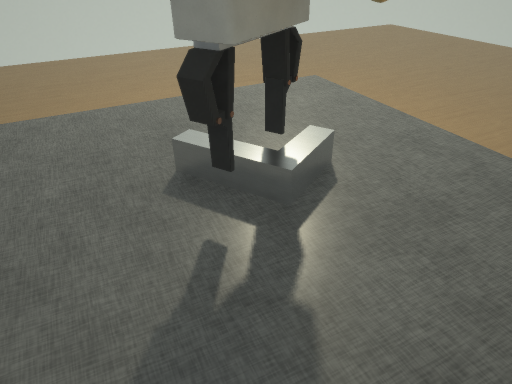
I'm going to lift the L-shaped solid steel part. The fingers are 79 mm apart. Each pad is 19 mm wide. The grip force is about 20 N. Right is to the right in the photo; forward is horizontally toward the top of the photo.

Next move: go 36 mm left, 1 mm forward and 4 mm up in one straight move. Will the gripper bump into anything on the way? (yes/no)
no
